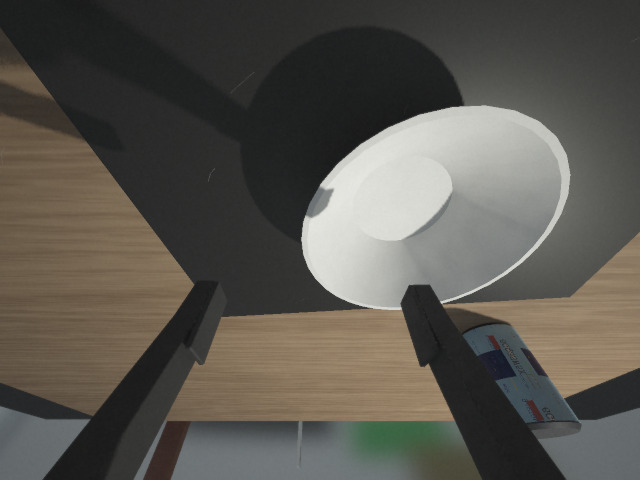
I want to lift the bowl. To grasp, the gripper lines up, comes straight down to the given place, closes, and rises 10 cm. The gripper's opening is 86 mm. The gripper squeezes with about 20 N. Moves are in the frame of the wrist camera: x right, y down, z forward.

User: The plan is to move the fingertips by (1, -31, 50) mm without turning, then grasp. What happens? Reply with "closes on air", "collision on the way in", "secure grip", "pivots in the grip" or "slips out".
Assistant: pivots in the grip

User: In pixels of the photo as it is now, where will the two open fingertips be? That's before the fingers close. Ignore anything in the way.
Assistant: (256, 230) and (378, 233)

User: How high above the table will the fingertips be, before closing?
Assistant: 32 mm
